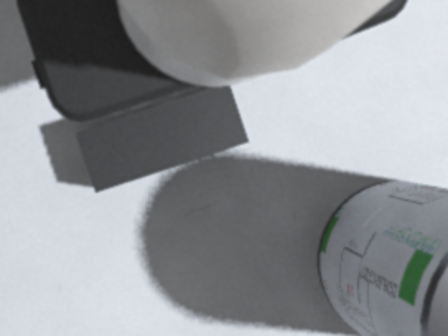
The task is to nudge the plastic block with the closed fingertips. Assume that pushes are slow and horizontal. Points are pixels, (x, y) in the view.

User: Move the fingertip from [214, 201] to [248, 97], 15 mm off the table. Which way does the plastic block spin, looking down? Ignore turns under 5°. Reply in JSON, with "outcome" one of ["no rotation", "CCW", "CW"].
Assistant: {"outcome": "CCW"}
